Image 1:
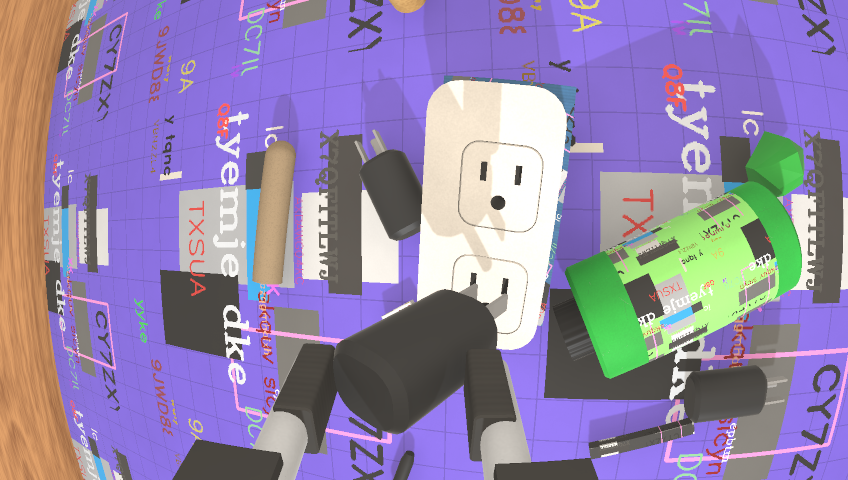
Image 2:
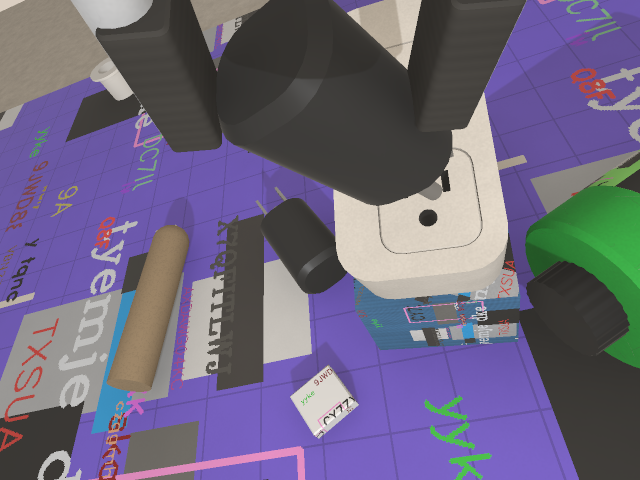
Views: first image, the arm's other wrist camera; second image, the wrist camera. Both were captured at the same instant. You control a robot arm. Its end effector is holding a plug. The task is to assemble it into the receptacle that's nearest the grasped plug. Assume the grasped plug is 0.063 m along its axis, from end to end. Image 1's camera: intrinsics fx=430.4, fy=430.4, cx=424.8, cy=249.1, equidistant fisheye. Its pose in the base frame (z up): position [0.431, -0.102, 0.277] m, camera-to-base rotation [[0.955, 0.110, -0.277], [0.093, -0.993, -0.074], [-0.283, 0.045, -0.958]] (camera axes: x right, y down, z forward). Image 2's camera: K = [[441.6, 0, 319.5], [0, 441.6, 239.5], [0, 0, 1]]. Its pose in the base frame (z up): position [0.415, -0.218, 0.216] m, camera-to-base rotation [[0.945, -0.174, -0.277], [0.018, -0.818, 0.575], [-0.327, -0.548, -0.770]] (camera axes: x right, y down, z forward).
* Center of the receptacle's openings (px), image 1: (487,295)
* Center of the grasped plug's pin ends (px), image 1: (489,308)
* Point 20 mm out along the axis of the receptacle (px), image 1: (477,319)
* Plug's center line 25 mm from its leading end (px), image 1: (448,337)
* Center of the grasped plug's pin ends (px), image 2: (431,172)
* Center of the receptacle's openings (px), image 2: (425,199)
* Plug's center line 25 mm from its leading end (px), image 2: (380,139)
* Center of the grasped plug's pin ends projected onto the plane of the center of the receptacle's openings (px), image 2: (436,192)
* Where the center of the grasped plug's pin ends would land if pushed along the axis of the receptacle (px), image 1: (496,293)
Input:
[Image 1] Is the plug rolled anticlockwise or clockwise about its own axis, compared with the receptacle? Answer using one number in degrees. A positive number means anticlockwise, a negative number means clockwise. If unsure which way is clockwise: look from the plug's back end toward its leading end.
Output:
2
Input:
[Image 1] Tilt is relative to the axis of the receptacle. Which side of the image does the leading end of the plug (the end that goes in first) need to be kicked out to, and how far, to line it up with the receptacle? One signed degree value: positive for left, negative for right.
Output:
21°
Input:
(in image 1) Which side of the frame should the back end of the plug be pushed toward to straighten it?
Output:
Right
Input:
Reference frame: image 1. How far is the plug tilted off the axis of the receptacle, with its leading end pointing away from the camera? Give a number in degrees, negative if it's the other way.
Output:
-7
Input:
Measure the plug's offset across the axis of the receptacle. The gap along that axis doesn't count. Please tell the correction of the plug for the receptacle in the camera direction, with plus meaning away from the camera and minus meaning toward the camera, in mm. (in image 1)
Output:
+2 mm
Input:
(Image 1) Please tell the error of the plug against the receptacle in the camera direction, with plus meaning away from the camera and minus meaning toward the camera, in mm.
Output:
-2 mm
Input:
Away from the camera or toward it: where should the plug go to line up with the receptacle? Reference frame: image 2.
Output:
Toward it
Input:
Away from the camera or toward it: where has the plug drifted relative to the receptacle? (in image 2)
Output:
Away from it
